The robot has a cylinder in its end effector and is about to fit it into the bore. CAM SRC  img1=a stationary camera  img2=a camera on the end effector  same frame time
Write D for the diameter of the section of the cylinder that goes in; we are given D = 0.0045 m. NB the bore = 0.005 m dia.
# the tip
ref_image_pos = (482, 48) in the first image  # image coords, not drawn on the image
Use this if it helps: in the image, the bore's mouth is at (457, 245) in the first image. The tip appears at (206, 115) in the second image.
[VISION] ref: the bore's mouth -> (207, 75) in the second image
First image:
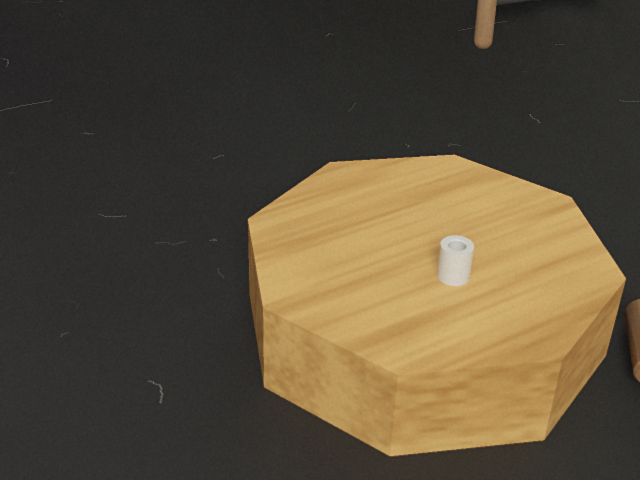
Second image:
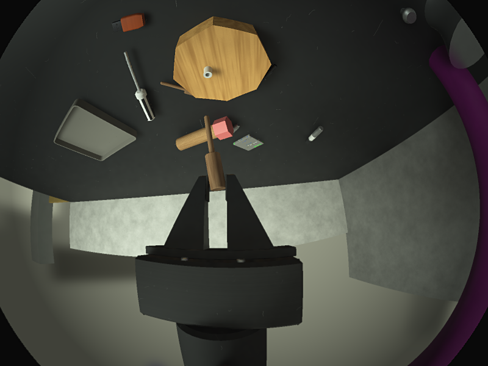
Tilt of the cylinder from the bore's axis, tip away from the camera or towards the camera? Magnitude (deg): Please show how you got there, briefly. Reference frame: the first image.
If it were straight, the cylinder would be seen about 66° from end-on
It's seen about 73° from end-on
Its rear end leans 73 - 66 = 7° away from the camera, so its tip points towards the camera
Answer: towards, 7°
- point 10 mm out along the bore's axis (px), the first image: (461, 215)
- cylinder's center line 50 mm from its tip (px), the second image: (215, 169)
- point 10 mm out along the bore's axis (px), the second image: (207, 80)
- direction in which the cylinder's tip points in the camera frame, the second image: [-0.21, -0.96, 0.20]
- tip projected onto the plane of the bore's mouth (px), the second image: (207, 74)
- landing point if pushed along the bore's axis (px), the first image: (456, 246)
